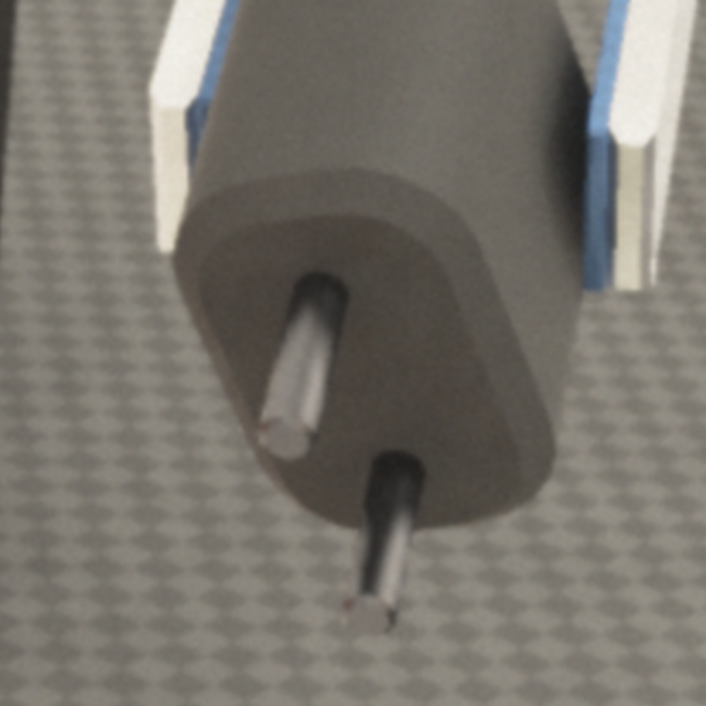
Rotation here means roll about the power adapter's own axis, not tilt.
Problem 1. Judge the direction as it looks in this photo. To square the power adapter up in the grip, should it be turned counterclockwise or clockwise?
clockwise
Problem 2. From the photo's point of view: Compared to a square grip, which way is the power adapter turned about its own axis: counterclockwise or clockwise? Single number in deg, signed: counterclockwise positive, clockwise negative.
17
